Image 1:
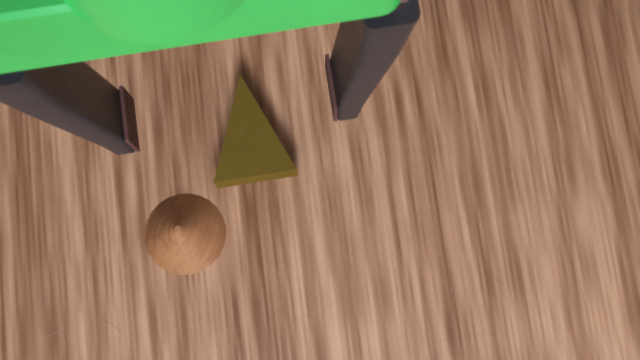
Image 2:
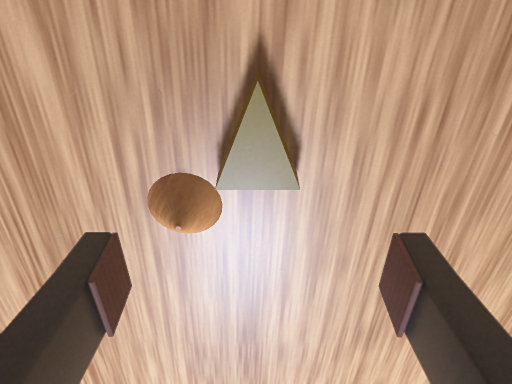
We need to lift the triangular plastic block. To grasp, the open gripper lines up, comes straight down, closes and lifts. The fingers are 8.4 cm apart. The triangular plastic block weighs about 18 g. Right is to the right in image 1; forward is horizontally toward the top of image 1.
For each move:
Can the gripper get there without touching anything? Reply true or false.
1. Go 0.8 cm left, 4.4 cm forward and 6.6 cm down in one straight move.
true
